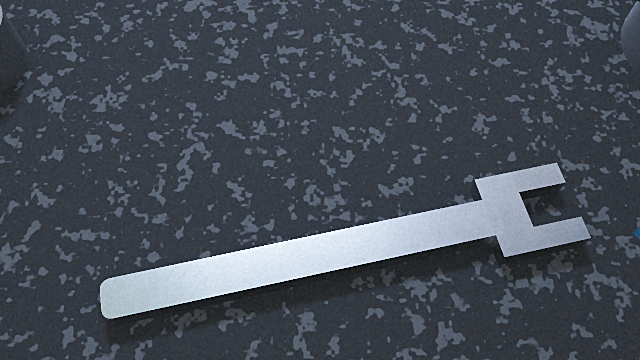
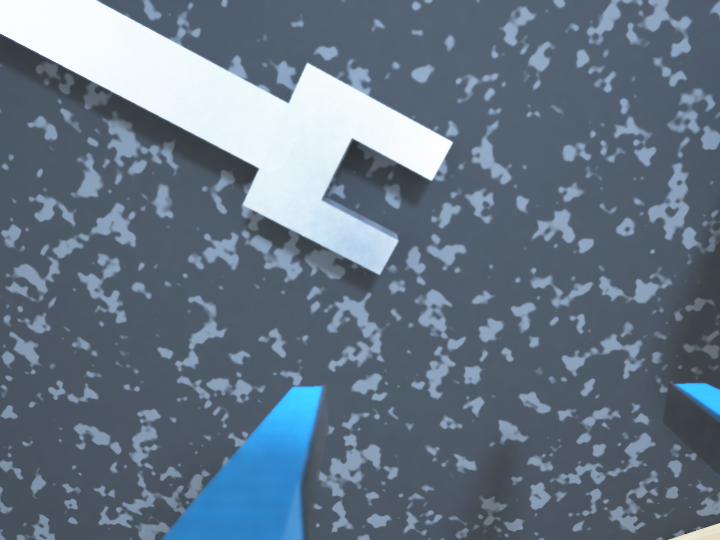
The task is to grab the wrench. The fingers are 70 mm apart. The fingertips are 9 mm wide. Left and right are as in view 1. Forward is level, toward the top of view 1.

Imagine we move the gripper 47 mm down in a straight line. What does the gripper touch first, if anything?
Nothing
